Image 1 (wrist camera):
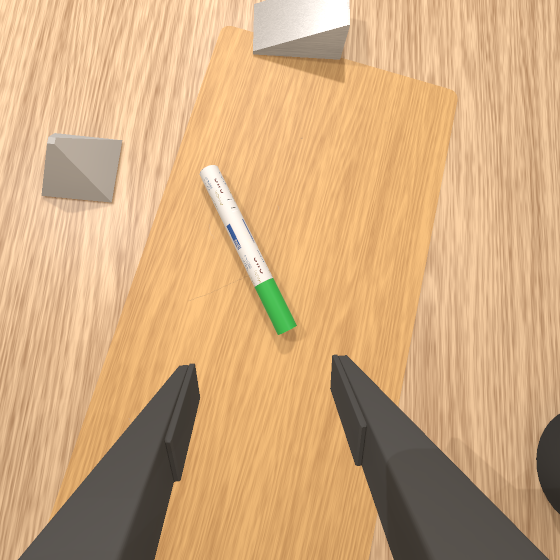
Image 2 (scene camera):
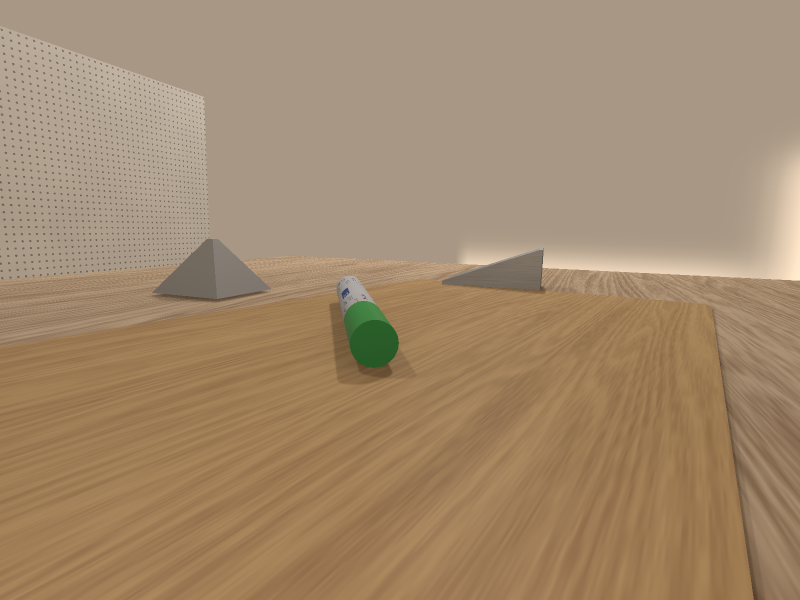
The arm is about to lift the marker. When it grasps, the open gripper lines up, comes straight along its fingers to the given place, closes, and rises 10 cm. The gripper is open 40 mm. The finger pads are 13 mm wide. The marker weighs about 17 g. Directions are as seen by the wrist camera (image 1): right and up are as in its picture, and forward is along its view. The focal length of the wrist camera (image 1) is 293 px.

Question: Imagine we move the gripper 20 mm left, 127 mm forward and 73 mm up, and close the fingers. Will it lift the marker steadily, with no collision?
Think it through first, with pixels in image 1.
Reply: Open fingertips: (219, 220) and (274, 218)
Their height above the table: 23 mm
Way in: clear.
Between the pads: nothing. They close 5 mm short of it.
Answer: No.

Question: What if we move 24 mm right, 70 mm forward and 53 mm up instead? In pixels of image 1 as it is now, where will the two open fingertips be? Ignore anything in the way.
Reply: (280, 237) and (353, 234)

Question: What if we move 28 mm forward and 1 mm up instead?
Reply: (217, 353) and (318, 347)
